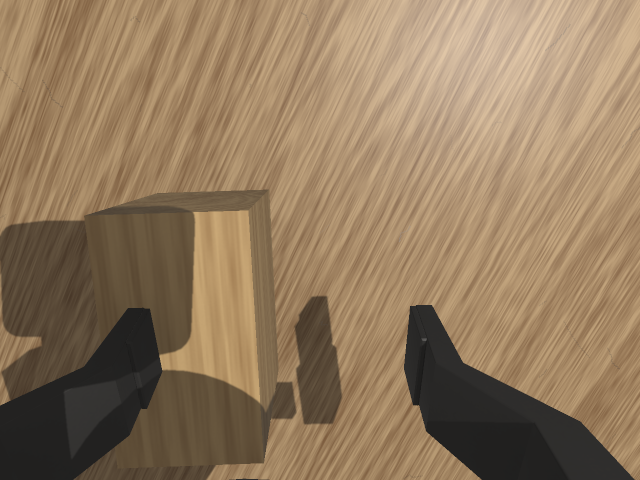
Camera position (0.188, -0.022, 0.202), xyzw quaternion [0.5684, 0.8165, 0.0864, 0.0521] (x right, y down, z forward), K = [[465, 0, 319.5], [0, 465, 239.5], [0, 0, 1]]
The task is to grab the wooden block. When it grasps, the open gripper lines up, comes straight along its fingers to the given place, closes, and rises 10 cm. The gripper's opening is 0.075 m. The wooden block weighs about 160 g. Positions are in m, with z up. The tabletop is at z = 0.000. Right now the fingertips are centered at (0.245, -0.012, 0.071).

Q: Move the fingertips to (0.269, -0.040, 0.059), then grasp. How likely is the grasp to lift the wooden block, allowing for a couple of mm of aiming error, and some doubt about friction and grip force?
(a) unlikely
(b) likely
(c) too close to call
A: b
